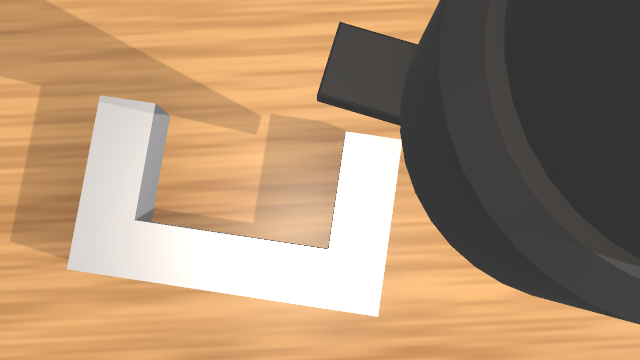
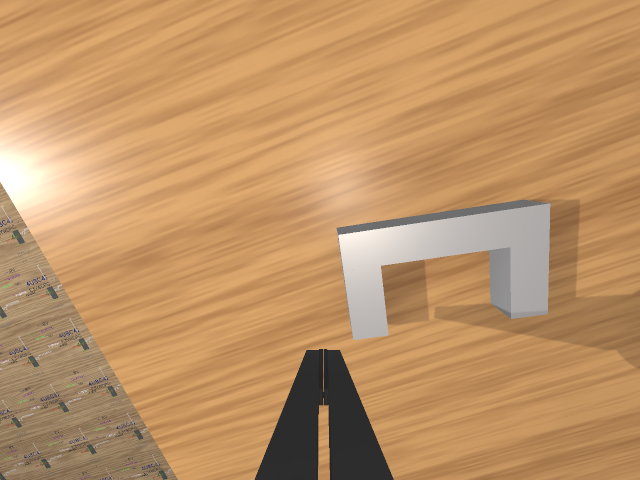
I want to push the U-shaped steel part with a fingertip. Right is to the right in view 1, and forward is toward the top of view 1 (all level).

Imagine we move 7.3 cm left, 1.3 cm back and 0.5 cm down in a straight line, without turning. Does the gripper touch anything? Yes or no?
No
